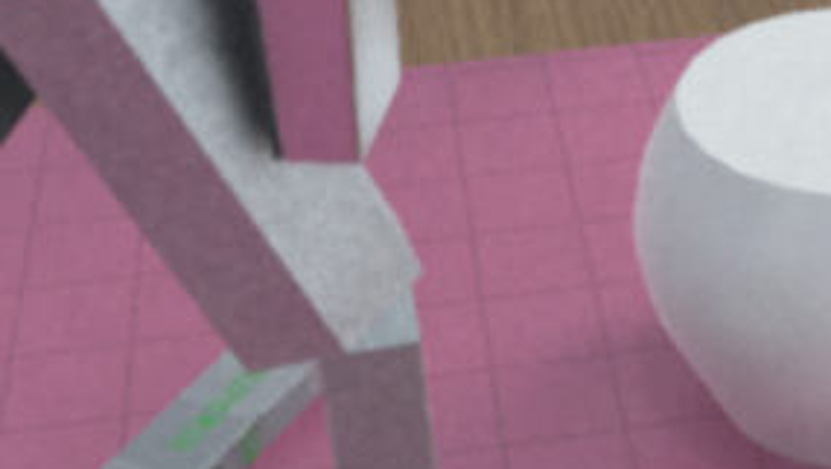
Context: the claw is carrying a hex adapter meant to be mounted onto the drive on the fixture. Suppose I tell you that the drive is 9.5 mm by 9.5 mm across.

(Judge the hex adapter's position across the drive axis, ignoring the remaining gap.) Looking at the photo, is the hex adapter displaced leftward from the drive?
Yes

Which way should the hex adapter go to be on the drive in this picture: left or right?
right

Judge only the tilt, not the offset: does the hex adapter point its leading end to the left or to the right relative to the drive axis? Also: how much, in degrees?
21° right

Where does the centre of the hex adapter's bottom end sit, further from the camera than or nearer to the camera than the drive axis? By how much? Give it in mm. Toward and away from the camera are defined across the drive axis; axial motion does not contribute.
4.0 mm nearer

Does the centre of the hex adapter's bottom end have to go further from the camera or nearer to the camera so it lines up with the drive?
further

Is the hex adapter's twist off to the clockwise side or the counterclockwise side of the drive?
counterclockwise
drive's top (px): (363, 318)
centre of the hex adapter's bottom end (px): (326, 296)
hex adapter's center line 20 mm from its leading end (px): (209, 128)
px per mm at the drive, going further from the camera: 6.4
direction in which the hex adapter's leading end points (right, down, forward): [0.36, 0.72, 0.59]
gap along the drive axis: 6.1 mm
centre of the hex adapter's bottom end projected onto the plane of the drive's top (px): (335, 350)
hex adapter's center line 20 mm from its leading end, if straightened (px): (295, 105)
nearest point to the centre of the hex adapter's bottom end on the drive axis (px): (355, 265)
